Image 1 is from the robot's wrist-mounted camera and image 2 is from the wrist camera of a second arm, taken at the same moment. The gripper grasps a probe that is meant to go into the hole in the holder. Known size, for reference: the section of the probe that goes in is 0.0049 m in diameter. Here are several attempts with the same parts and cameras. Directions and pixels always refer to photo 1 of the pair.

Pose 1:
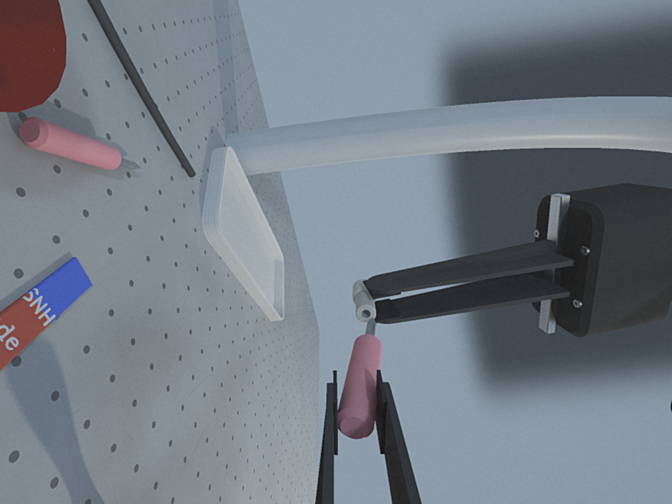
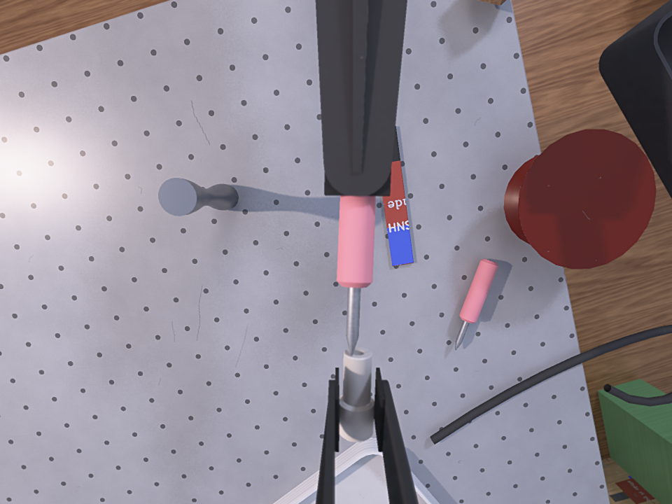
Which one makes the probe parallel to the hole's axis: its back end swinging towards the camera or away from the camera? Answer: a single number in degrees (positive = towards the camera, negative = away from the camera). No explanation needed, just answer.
-2
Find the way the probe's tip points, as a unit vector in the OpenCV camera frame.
[0.18, -0.31, 0.93]

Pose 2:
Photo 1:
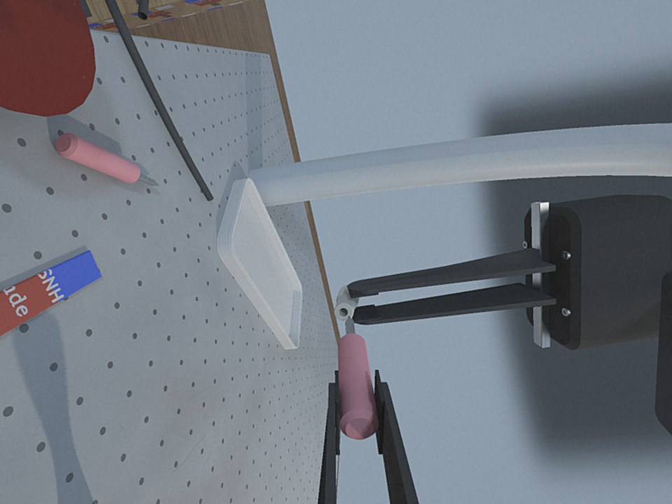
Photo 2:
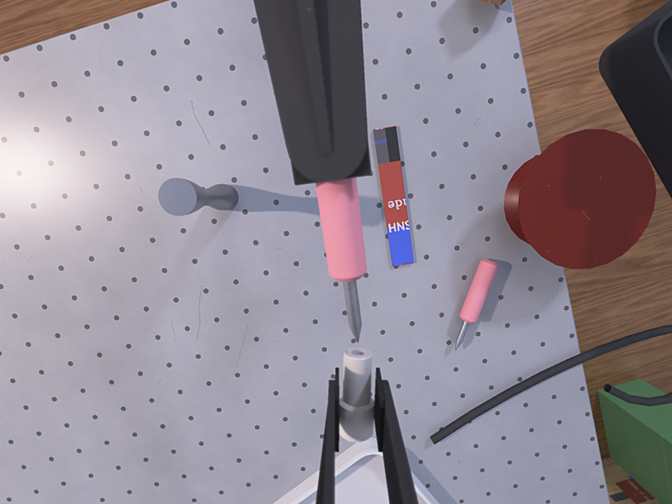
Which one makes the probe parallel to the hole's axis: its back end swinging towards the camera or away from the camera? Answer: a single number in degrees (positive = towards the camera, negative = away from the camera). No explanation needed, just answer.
5
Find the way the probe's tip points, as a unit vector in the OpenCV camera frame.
[-0.01, -0.32, 0.95]

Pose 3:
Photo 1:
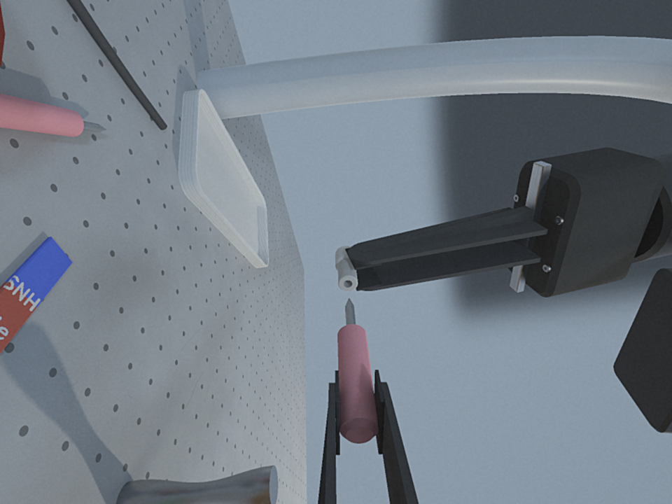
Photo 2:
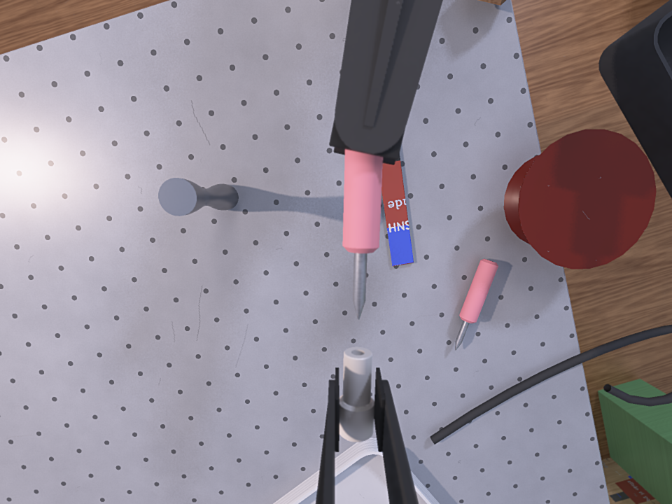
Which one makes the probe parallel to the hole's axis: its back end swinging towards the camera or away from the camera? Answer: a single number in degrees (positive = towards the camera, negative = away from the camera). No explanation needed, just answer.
0
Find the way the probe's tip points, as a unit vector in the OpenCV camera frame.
[-0.01, -0.49, 0.87]

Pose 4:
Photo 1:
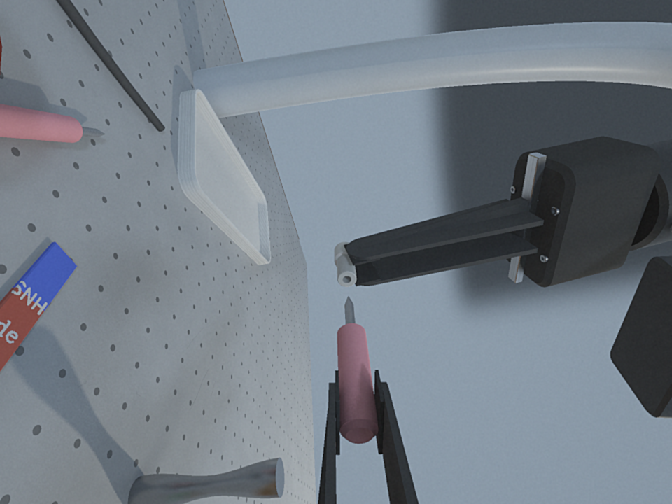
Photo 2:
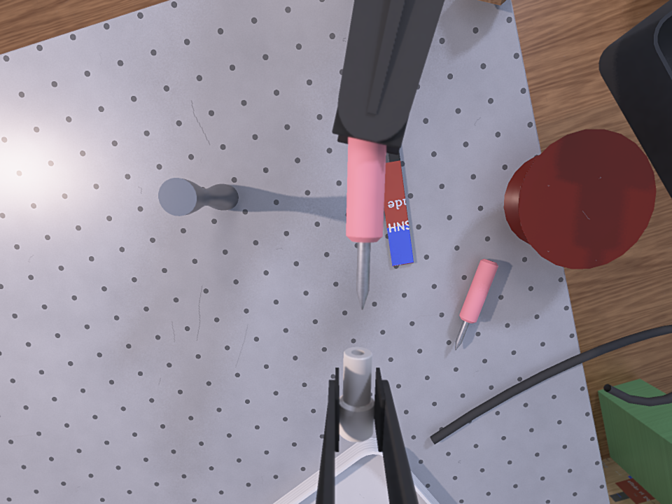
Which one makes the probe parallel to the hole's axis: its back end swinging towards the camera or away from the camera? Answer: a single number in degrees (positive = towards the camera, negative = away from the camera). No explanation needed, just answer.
0
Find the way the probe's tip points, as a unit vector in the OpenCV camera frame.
[-0.02, -0.51, 0.86]

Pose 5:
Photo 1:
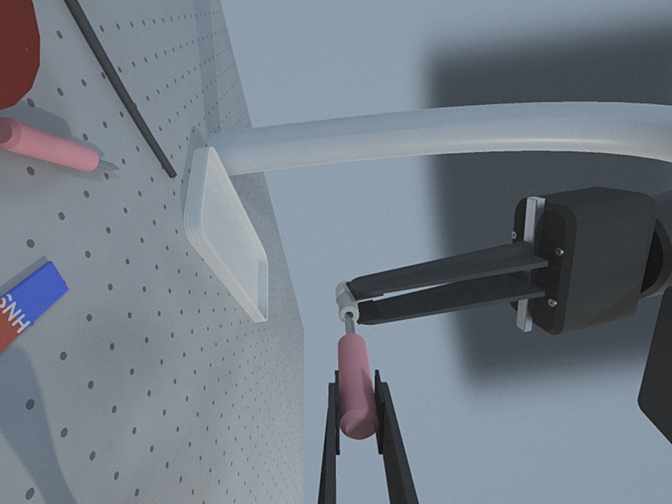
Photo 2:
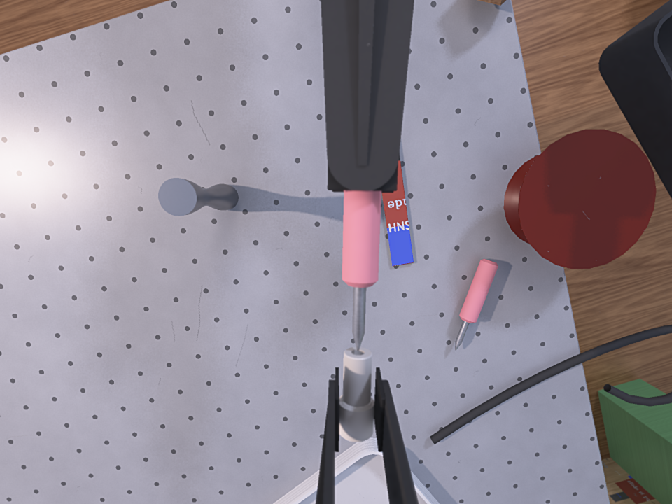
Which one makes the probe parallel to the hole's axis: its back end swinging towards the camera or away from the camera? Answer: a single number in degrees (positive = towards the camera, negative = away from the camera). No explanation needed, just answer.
0
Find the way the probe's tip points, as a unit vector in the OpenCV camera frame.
[-0.01, -0.32, 0.95]

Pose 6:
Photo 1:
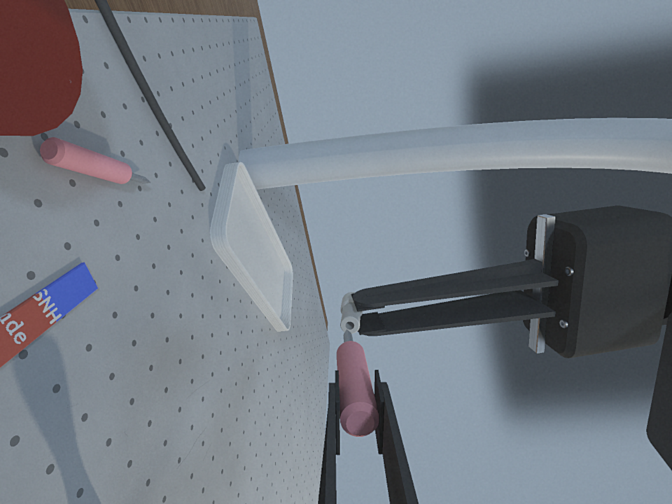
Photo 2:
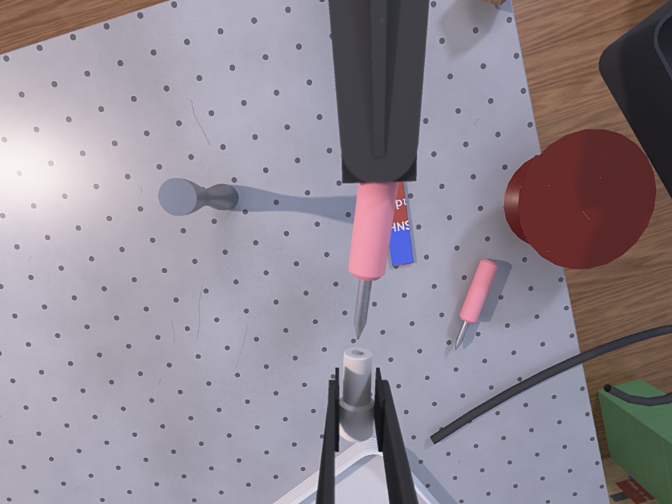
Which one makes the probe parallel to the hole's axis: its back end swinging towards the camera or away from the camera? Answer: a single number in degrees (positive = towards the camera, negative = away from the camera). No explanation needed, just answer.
-6
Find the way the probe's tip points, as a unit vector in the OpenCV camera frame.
[-0.03, -0.19, 0.98]
